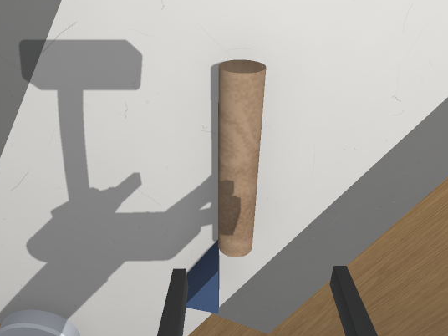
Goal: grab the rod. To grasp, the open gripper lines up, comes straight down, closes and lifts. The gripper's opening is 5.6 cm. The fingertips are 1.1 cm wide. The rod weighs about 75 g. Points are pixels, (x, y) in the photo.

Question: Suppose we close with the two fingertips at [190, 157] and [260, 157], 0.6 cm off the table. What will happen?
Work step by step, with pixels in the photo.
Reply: Way in: clear.
The fingers overlap it by 2.6 cm from their tips.
Width at the pads: 3.1 cm
Once gripped, the pads press on it head-on.
Weight: about 75 g
Center of mass: [238, 170], 0.6 cm horizontally from the middle of where it's gripped
The pads can hold that.
Answer: It's held firmly, and lifts cleanly.
